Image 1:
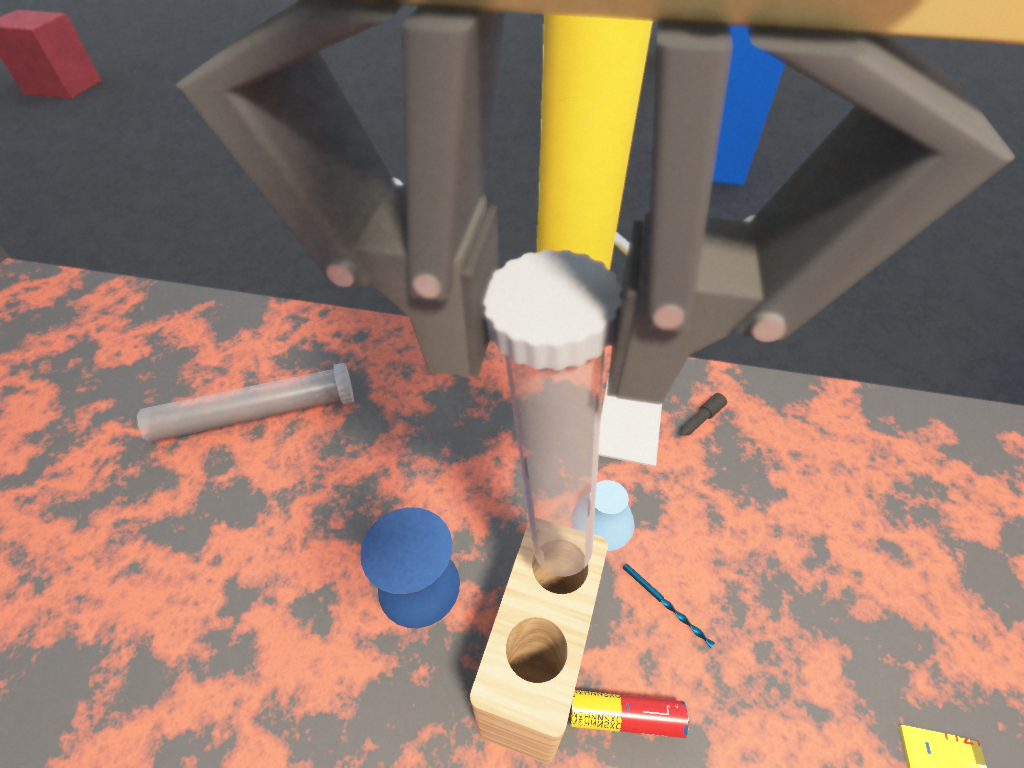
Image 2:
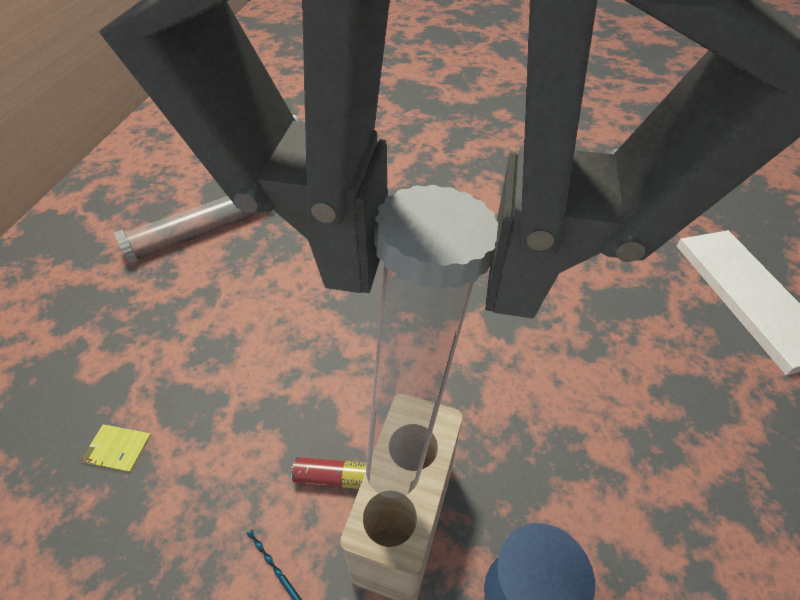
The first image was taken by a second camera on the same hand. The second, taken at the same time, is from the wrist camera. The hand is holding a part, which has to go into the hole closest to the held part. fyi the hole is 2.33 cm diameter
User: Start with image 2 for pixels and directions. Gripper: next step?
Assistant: Swing the part's rear end 5 degrees left, pivoting on its tip. Move the part 1.9 mm left and 7.0 mm towards the camera. Then slide it straight in.
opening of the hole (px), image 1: (560, 566)
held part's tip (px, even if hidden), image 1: (562, 548)
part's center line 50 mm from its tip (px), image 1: (559, 481)
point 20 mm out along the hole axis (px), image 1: (563, 545)
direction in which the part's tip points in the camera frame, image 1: [0.09, 0.62, 0.78]
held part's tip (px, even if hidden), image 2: (392, 471)
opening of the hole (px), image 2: (389, 517)
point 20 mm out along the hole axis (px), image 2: (389, 501)
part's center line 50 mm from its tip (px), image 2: (405, 404)
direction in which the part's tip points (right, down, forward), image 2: [-0.09, 0.67, 0.73]
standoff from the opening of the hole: 32.9 mm
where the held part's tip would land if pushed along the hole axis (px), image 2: (393, 501)
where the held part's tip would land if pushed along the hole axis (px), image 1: (557, 582)
